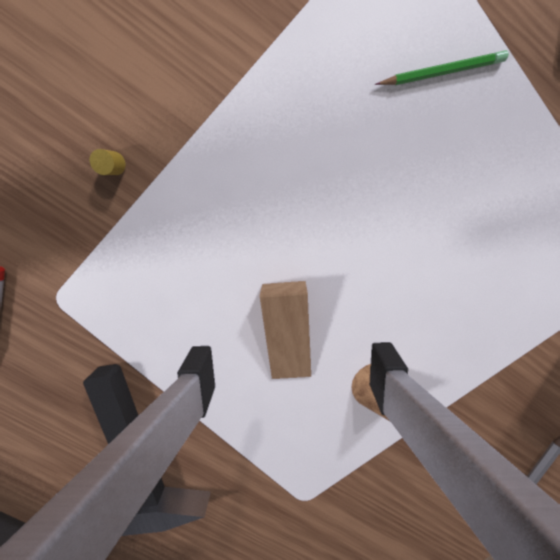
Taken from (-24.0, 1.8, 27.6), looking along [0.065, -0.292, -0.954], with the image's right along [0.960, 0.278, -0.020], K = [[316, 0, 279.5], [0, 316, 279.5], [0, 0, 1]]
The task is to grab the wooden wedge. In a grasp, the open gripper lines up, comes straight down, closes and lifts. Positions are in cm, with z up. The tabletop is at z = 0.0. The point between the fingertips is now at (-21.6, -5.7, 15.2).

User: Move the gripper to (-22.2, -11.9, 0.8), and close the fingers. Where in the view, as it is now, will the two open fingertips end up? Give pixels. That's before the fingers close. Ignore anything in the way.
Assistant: (226, 333) and (300, 332)

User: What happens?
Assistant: A finger hits the wooden wedge on the way in.

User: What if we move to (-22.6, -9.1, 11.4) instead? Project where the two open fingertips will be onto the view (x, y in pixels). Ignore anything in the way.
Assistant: (198, 373) and (316, 371)

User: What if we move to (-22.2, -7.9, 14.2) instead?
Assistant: (195, 389) and (335, 387)

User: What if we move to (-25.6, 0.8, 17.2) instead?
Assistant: (123, 203) and (341, 196)

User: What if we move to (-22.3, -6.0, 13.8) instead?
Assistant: (205, 352) and (347, 349)

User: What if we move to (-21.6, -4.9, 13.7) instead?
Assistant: (224, 335) and (367, 332)

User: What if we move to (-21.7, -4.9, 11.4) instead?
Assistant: (230, 316) and (356, 313)

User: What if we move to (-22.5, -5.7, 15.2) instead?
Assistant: (193, 361) and (349, 358)

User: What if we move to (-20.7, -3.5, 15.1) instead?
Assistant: (244, 328) and (406, 325)
